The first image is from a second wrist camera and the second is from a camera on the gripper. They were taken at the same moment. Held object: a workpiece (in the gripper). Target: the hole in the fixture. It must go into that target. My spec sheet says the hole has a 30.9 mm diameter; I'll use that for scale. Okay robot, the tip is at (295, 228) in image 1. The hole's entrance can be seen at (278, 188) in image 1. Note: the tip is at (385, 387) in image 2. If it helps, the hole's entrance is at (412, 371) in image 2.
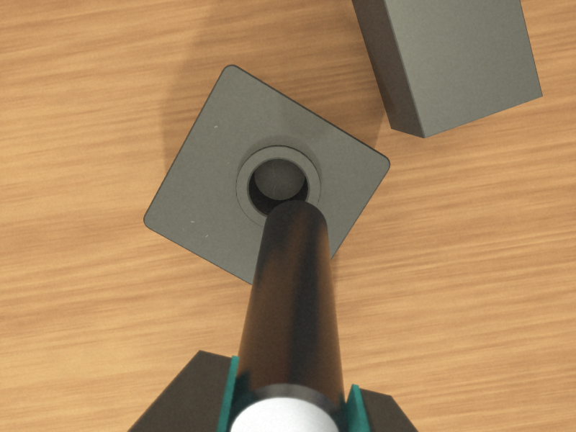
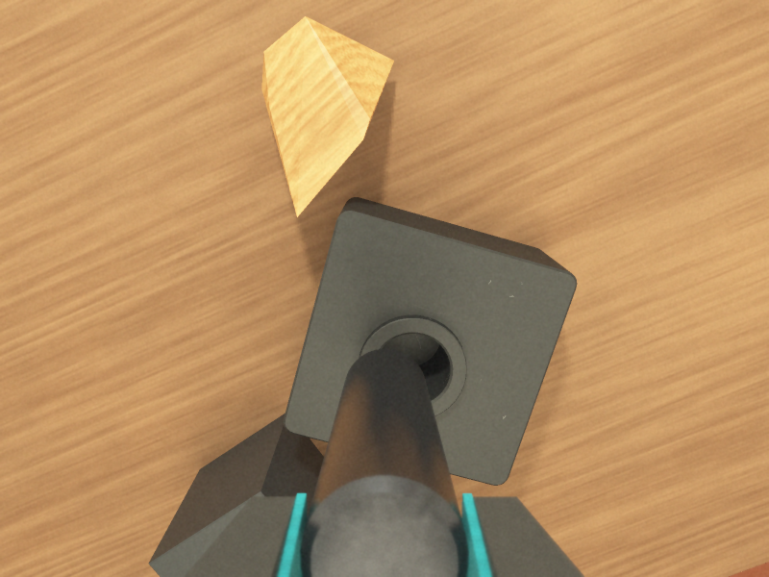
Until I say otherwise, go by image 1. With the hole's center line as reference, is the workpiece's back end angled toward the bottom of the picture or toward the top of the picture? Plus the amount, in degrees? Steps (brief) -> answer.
Tip at (295, 228)
50 mm back along its center line: (293, 282)
If it were straight, that would be at (298, 264)
The difference has a component of 18.8 px toward the bottom of the picture
At about 2.7 px/mm, that's 18.8 / 2.7 = 7.0 mm
Its back end leans asin(7.0 / 50) = 8° that way, so its tip points toward the top of the picture
Answer: 8 deg down
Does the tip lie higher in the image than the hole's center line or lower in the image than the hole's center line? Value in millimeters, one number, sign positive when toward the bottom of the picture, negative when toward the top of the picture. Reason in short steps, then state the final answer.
Tip at (295, 228), hole at (278, 188)
Gap along the axis ≈ 39.0 mm
Pushed straight in, it lands at (294, 209)
Its miss has a component of 20.4 px toward the bottom of the picture
Scale that way ≈ 1.89 px/mm
Offset = 20.4 / 1.89 = 10.8 mm
Answer: 10.8
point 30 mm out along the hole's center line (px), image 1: (277, 200)
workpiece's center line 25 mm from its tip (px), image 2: (385, 407)
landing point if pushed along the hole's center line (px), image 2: (385, 351)
